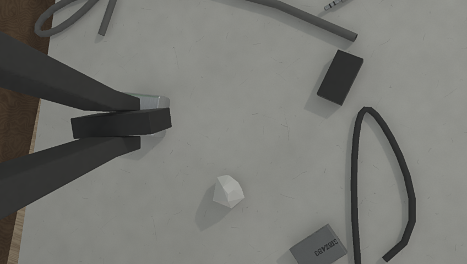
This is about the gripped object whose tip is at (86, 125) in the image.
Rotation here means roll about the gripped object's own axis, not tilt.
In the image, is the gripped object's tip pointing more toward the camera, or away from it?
away

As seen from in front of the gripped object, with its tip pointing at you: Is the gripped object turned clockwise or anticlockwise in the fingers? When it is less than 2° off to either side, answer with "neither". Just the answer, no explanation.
clockwise

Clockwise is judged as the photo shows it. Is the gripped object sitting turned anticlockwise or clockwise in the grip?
anticlockwise
